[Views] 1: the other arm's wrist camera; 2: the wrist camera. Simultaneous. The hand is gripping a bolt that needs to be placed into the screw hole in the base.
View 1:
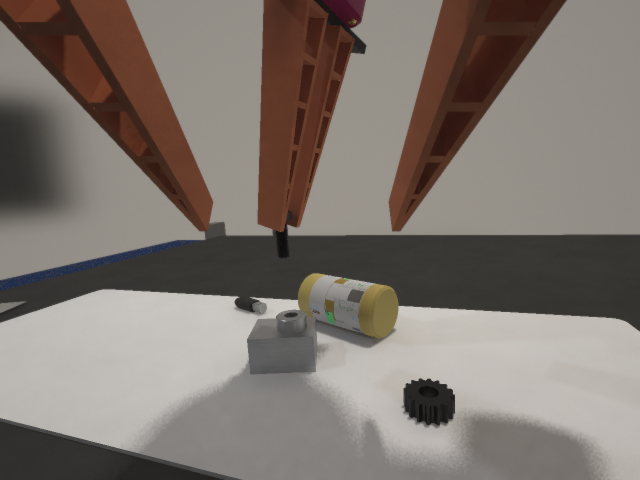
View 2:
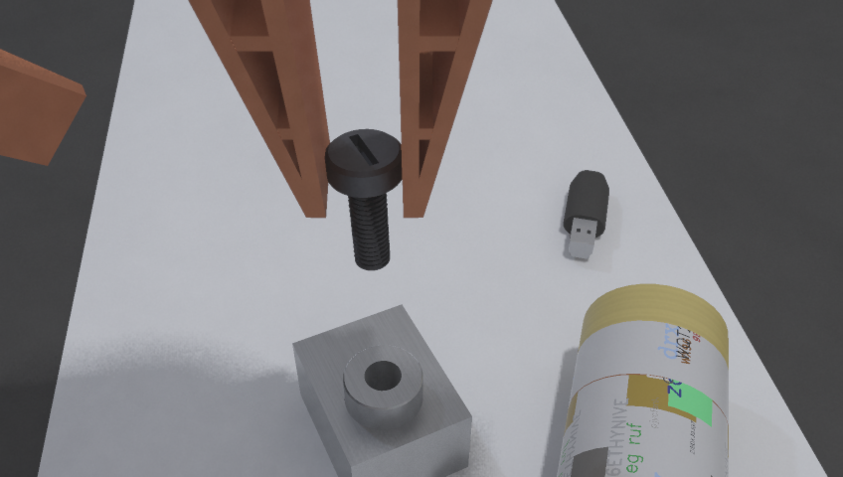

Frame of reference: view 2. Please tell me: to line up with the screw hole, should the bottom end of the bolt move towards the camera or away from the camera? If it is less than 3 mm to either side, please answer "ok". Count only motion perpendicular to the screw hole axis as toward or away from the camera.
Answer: ok
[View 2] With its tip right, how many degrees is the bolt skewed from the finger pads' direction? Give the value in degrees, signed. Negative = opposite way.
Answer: +1
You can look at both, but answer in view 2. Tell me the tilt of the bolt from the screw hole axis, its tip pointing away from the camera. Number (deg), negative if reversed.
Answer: 0
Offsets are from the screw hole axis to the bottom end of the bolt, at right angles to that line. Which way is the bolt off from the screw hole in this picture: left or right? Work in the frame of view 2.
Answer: left
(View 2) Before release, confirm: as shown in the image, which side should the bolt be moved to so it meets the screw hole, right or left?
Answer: Right
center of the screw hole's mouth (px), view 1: (291, 314)
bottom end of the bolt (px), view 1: (283, 257)
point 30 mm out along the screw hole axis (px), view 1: (287, 270)
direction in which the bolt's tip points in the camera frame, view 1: [0.07, 0.98, 0.17]
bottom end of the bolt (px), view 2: (372, 258)
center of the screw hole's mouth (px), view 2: (382, 375)
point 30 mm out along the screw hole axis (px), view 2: (379, 293)
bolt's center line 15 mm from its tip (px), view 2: (368, 206)
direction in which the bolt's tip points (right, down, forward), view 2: [0.02, 0.73, 0.68]
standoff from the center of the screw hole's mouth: 39 mm
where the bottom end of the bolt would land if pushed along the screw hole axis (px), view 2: (378, 370)
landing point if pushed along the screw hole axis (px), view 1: (288, 315)
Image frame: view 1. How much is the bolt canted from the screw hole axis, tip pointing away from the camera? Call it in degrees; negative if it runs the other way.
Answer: +1
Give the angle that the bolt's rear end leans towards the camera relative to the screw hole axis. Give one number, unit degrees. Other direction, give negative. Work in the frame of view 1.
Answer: +1
